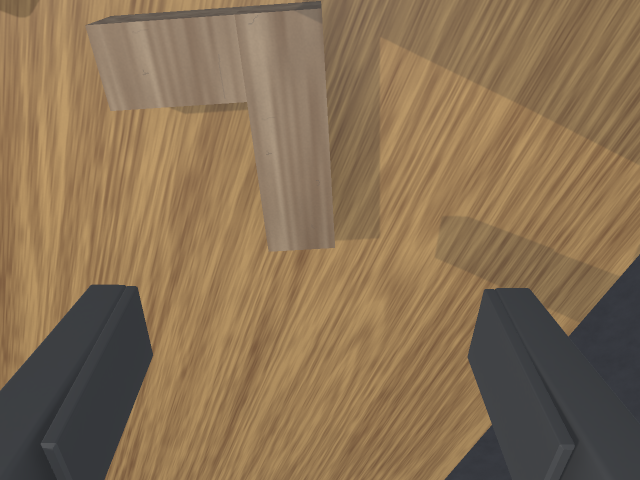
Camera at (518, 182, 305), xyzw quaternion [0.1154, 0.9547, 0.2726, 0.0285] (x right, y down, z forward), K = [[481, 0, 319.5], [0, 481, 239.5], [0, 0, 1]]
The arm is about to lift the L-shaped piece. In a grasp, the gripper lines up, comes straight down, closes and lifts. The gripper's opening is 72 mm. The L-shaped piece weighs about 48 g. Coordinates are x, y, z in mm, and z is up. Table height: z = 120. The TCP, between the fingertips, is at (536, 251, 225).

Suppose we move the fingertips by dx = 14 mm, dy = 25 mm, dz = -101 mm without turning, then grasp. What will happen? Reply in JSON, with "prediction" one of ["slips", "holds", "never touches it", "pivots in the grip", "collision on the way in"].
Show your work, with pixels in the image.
Open fingertips: (210, 212) and (378, 214)
Their height above the table: 3 mm
Way in: clear.
The fingers overlap it by 19 mm from their tips.
Width at the pads: 26 mm
Once gripped, the pads press on it head-on.
Weight: about 48 g
Center of mass: (254, 110), 50 mm horizontally from the middle of where it's gripped
The pads can hold that.
Answer: {"prediction": "holds"}

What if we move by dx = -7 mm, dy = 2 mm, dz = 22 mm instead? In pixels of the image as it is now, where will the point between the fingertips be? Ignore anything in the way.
(352, 404)

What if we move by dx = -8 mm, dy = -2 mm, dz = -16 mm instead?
(340, 267)

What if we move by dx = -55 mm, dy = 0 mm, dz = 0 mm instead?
(568, 273)

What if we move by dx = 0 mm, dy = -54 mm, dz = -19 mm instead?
(244, 52)

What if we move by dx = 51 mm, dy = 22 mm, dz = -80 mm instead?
(201, 252)

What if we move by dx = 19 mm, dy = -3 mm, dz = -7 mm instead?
(228, 307)

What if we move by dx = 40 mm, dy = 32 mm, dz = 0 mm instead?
(191, 439)
